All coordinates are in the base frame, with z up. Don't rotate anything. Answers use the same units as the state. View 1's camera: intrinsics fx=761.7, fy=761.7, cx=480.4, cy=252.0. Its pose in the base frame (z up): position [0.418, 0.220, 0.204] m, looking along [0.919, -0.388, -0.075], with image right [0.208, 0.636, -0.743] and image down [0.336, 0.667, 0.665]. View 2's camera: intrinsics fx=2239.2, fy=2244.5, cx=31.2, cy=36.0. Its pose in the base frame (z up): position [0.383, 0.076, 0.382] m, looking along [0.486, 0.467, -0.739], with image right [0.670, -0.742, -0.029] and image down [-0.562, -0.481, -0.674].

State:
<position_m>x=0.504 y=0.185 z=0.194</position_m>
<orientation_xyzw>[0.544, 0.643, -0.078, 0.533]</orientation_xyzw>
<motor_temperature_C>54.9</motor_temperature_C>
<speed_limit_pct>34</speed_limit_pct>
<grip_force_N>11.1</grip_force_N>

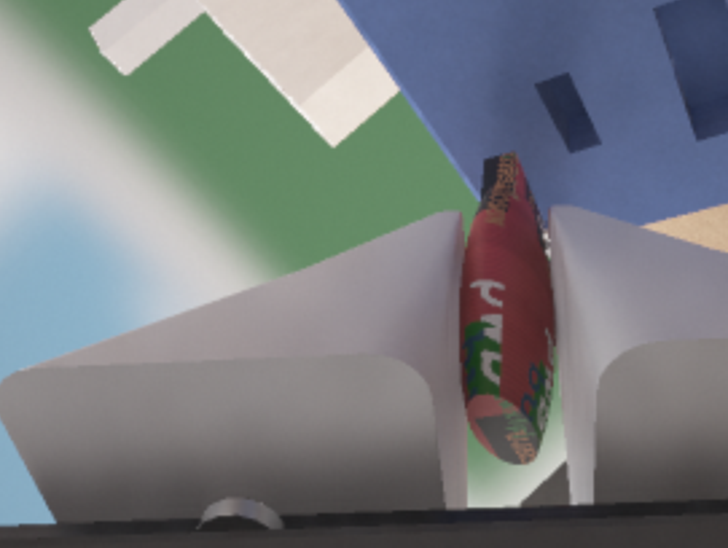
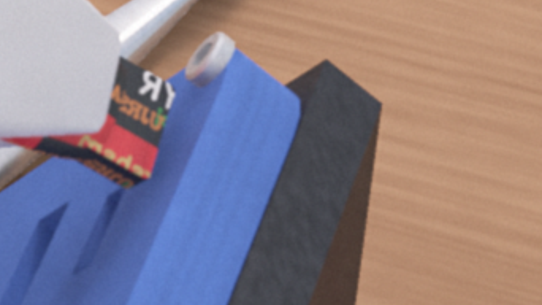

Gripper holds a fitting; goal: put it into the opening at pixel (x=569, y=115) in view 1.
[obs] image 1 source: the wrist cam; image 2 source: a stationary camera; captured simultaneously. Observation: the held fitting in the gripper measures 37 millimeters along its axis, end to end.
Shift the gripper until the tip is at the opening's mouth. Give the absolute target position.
x=0.496 y=0.186 z=0.184
